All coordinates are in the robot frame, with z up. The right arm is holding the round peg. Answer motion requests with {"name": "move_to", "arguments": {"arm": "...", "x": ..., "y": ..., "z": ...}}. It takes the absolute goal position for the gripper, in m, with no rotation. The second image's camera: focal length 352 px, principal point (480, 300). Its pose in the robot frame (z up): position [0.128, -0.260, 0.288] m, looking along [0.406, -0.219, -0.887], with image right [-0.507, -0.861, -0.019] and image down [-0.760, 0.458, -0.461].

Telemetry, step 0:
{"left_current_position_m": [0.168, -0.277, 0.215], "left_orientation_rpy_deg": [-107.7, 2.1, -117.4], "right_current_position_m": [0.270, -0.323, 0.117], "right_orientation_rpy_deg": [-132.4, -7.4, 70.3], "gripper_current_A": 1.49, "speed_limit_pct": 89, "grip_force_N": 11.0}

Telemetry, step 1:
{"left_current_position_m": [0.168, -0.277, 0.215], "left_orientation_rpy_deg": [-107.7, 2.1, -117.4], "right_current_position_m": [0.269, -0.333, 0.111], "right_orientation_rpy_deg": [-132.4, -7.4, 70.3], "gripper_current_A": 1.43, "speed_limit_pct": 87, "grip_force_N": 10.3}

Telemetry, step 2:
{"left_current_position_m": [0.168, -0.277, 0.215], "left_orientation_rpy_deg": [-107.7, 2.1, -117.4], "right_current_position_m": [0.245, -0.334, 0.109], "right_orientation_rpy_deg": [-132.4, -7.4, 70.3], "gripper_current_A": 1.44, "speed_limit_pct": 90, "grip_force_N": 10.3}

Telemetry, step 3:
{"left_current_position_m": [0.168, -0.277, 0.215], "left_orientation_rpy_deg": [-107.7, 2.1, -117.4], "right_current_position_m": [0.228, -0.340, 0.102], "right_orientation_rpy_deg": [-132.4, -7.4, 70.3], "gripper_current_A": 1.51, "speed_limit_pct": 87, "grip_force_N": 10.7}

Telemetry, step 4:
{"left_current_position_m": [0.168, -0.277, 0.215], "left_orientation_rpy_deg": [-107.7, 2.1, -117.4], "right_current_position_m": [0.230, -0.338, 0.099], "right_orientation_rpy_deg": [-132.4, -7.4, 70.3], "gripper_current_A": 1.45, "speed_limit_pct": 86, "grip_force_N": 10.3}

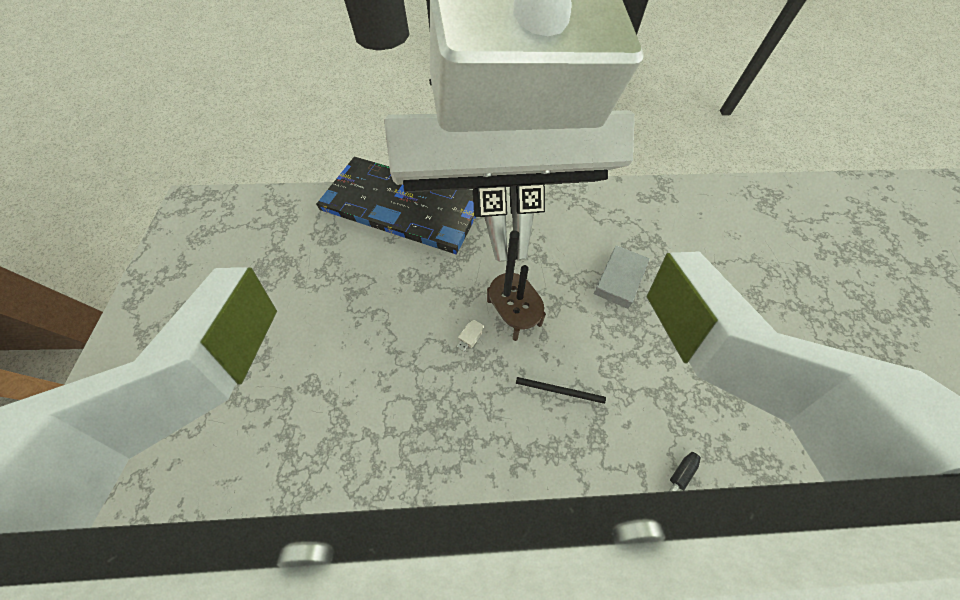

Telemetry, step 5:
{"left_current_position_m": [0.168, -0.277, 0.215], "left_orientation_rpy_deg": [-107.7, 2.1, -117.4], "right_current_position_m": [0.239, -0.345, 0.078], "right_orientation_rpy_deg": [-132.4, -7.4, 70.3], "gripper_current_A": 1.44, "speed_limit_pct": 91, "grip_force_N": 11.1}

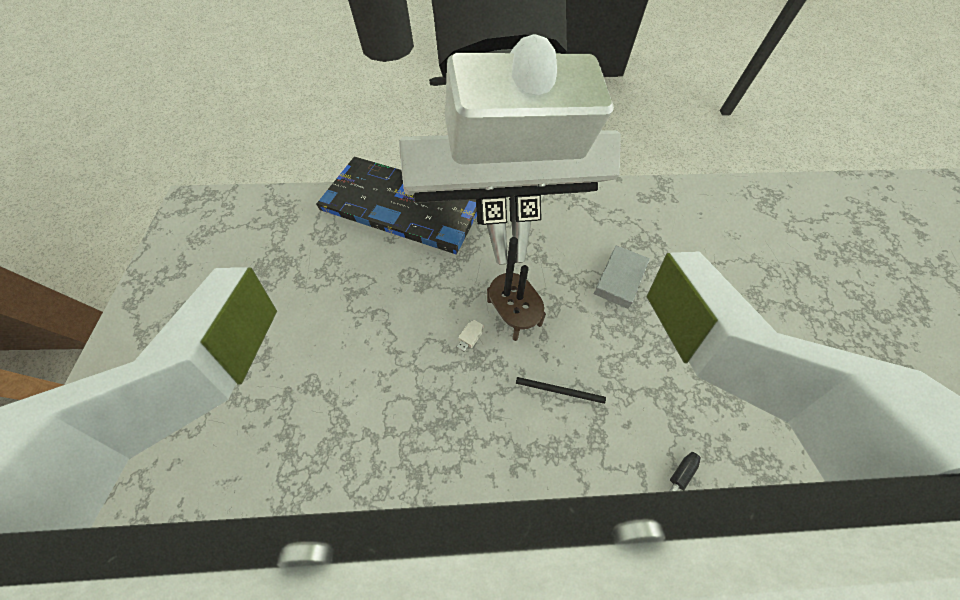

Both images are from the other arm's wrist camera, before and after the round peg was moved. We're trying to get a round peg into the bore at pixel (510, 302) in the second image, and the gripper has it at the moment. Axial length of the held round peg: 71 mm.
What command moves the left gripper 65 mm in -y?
{"name": "move_to", "arguments": {"arm": "left", "x": 0.168, "y": -0.342, "z": 0.215}}
